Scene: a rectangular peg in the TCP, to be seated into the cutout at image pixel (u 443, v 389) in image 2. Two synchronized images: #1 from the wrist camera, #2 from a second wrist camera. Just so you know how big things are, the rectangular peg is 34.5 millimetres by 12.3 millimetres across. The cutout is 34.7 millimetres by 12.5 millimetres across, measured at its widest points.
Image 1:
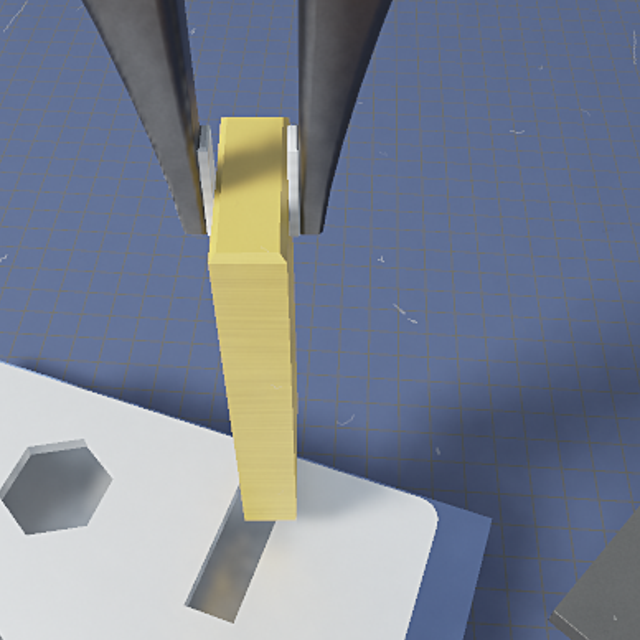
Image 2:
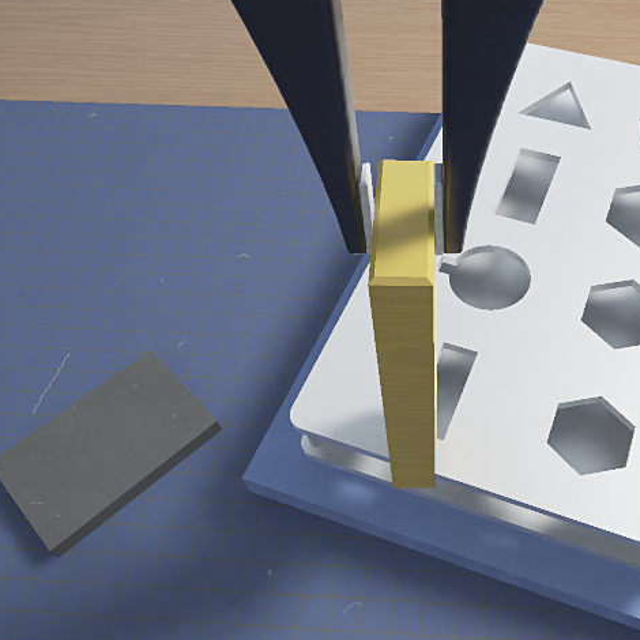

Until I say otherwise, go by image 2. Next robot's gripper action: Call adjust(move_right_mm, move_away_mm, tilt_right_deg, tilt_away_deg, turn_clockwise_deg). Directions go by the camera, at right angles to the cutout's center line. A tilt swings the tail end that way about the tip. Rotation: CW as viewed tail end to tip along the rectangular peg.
adjust(9.7, 19.9, -1, -2, 20)
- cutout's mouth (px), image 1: x=237, y=548
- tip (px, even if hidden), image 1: x=272, y=458
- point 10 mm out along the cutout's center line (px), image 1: x=235, y=529
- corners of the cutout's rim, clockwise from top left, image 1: x=240, y=480, x=286, y=495, x=233, y=623, x=183, y=605
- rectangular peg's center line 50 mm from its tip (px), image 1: x=263, y=340
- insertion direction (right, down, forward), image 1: [-0.02, 0.64, 0.77]
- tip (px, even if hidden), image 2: x=416, y=436
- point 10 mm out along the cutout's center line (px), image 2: x=442, y=373
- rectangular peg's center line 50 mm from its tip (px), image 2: x=410, y=343
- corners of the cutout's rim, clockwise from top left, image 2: x=443, y=341, x=478, y=352, x=443, y=440, x=406, y=428
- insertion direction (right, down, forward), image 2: [0.01, 0.57, 0.82]
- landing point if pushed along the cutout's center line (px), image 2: x=417, y=447
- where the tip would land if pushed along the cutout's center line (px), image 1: x=272, y=473
